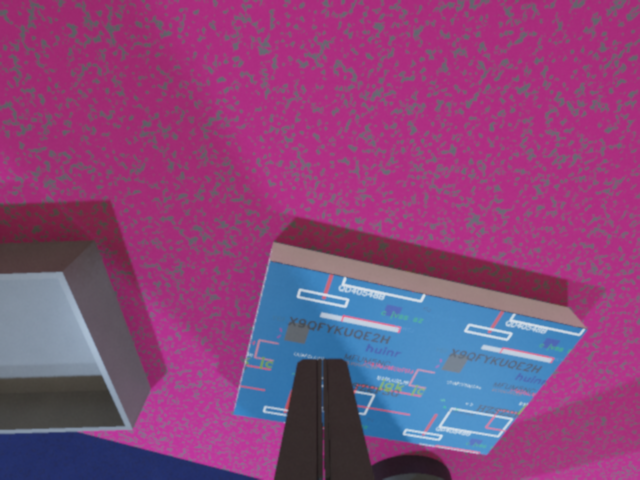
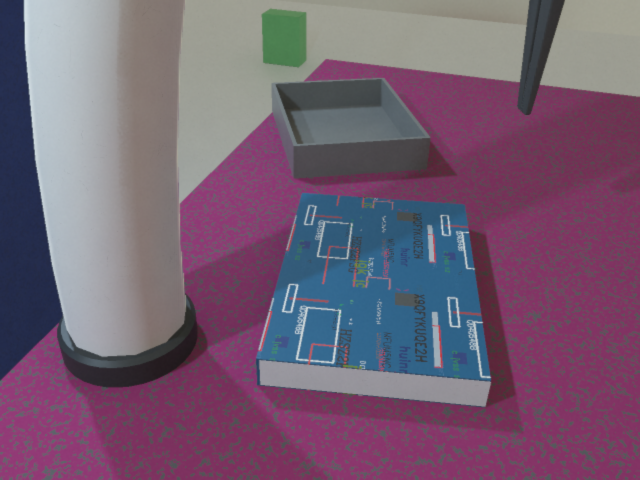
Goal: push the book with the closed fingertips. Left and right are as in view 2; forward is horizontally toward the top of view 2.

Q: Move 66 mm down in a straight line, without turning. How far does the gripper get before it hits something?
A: All the way
